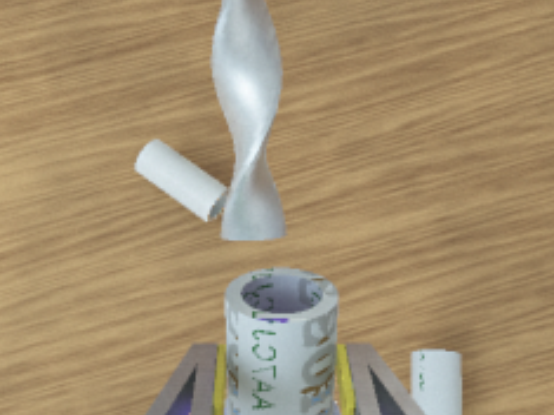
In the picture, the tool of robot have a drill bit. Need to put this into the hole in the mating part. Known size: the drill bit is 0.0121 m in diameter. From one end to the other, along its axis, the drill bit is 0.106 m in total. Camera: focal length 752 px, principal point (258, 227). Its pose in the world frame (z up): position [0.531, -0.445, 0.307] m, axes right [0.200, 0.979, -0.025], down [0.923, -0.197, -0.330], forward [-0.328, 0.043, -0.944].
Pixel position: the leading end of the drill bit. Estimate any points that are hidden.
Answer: (254, 235)
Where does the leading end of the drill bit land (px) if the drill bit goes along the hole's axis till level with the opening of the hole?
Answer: (254, 291)
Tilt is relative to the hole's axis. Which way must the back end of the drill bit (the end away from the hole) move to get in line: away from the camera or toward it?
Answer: Toward it
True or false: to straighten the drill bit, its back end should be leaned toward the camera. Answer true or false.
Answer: true
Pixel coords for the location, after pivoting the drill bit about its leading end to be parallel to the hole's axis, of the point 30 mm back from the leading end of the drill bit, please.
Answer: (253, 71)
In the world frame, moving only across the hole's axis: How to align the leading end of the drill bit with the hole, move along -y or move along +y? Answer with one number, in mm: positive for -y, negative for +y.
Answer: -5
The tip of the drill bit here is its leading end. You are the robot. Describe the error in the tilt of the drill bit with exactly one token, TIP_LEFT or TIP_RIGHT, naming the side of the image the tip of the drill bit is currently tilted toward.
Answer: TIP_RIGHT
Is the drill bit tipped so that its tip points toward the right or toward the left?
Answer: Its tip points toward the right.
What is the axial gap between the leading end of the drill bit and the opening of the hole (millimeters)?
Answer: 11 mm
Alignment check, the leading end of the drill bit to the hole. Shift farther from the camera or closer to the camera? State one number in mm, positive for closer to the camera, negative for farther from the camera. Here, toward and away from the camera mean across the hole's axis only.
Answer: 1
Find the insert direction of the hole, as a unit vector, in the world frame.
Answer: [0.71, -0.16, -0.68]
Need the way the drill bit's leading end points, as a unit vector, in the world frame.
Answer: [0.79, -0.14, -0.60]
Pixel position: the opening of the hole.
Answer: (281, 293)
